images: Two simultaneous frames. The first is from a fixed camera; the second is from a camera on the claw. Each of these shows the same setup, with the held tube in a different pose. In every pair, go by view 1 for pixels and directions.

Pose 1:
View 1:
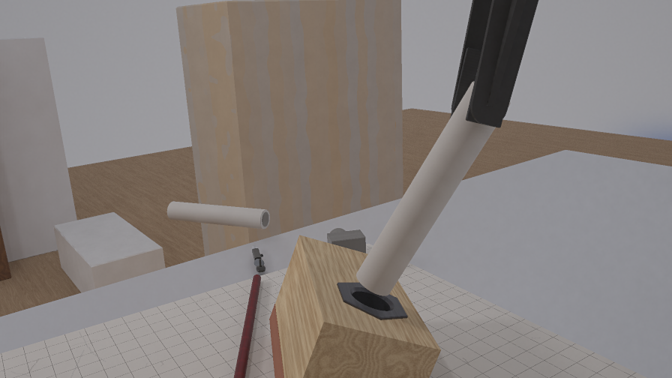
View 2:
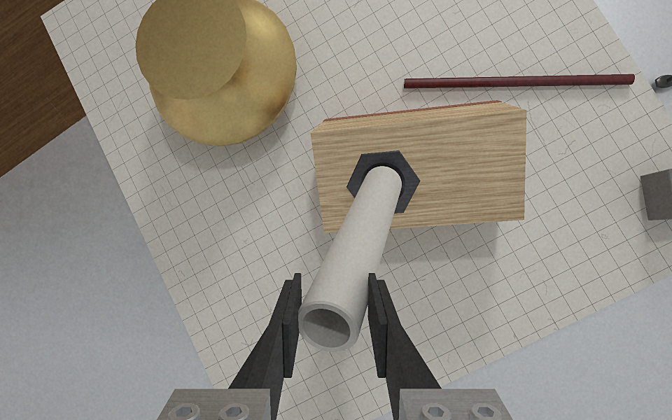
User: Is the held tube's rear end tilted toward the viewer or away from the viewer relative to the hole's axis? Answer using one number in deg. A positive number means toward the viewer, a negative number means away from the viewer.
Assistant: +6

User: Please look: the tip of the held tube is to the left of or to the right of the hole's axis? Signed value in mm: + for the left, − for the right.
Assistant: +2.5
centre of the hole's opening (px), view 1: (372, 298)
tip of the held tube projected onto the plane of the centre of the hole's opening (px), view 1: (367, 297)

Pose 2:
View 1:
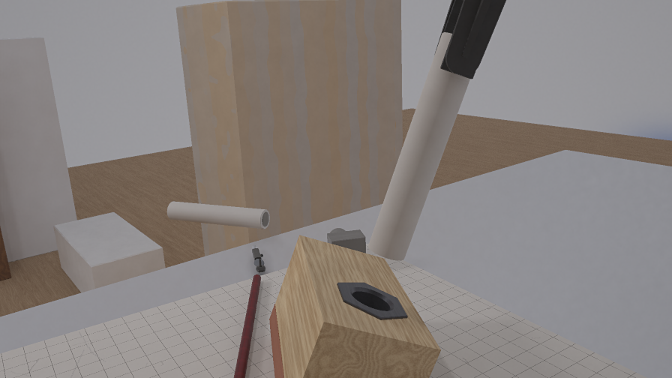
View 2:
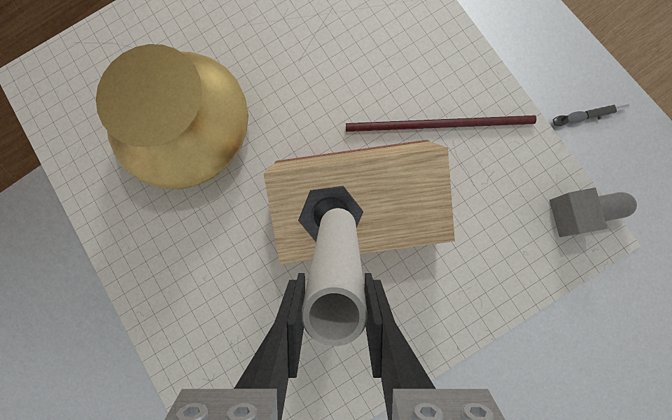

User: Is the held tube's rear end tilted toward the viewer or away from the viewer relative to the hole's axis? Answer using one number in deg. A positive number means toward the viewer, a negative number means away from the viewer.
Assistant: +1

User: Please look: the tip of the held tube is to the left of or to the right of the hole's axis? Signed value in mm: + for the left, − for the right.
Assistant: +2.0
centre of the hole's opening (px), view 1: (372, 298)
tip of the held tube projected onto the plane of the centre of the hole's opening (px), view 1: (369, 294)

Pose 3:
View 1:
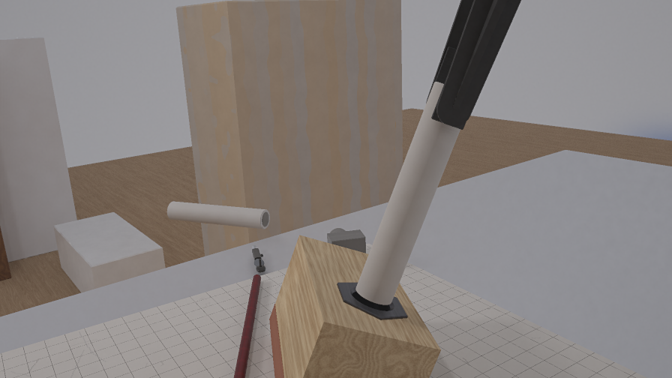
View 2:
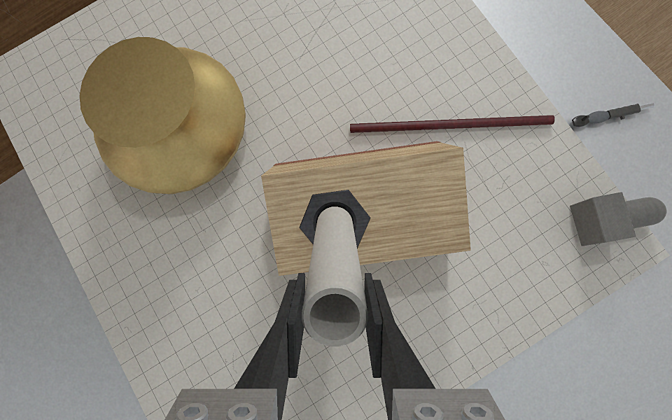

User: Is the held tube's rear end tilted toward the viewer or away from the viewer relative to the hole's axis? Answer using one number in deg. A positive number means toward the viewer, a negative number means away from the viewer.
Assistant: 0

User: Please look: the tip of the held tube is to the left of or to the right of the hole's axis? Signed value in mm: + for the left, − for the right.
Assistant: 0.0
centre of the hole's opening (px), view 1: (372, 298)
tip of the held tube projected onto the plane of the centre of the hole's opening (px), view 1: (372, 298)

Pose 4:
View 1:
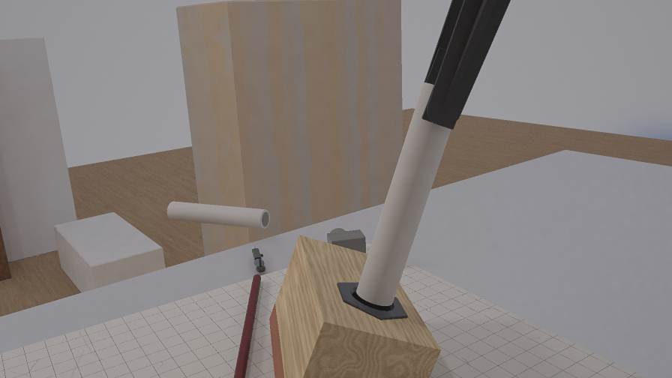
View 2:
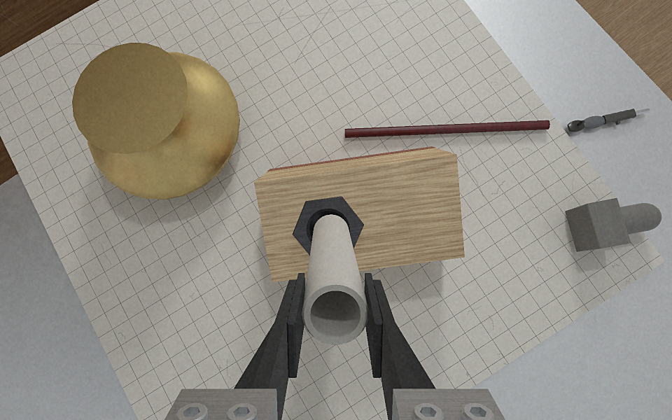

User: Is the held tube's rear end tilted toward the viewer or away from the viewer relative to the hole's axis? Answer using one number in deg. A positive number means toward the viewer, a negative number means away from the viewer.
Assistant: 0

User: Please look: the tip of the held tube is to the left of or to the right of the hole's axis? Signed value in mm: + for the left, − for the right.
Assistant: -0.7
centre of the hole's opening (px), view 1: (372, 298)
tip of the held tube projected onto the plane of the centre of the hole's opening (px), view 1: (374, 298)

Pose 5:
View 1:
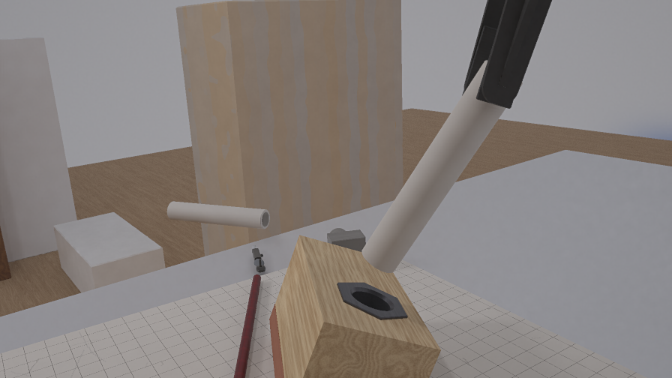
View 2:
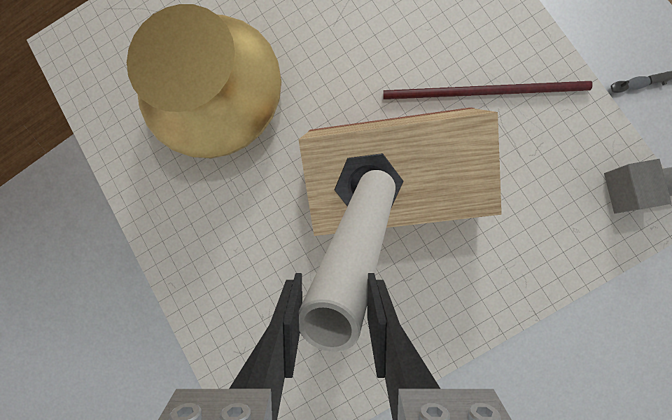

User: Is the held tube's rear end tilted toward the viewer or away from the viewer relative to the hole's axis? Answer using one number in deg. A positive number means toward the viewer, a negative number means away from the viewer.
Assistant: +7

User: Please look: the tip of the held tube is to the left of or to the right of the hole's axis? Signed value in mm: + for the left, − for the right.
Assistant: +4.3
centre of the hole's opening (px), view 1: (372, 298)
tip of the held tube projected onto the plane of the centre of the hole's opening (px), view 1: (365, 293)

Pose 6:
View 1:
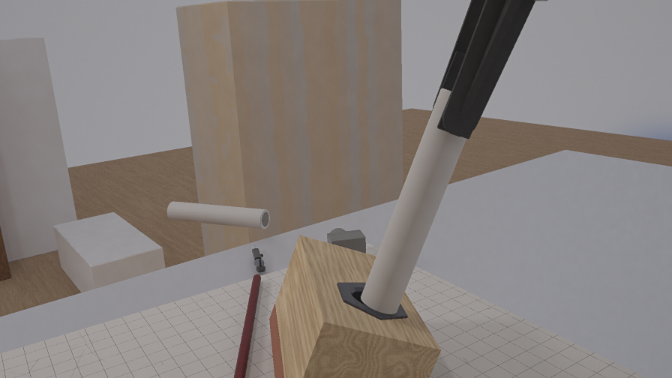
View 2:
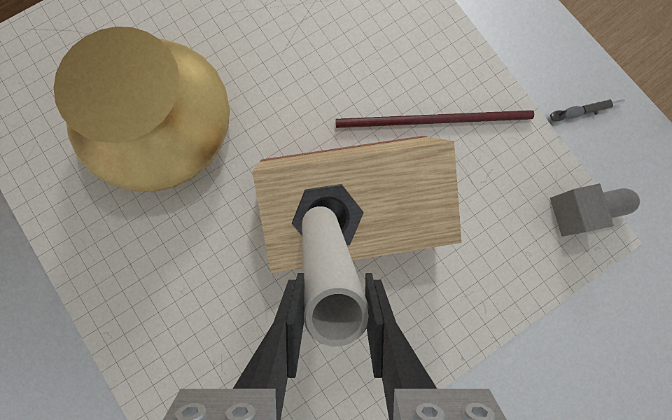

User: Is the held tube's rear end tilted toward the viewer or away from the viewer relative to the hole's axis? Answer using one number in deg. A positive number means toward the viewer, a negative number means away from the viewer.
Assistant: 0

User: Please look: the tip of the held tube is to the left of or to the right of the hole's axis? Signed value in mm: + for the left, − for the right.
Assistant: -4.2
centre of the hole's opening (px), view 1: (372, 298)
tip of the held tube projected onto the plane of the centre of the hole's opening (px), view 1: (378, 304)
